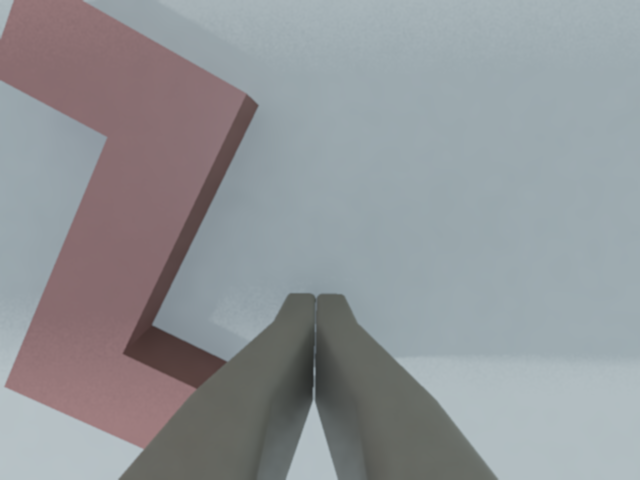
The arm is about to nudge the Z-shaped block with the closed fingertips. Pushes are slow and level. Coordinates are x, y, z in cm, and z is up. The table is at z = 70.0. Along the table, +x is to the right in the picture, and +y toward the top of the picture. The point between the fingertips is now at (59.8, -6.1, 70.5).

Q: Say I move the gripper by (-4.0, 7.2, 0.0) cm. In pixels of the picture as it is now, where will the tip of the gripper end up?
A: (157, 67)

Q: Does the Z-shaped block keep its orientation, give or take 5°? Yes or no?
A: No

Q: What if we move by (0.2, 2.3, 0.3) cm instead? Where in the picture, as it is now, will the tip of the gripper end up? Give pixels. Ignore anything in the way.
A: (321, 259)
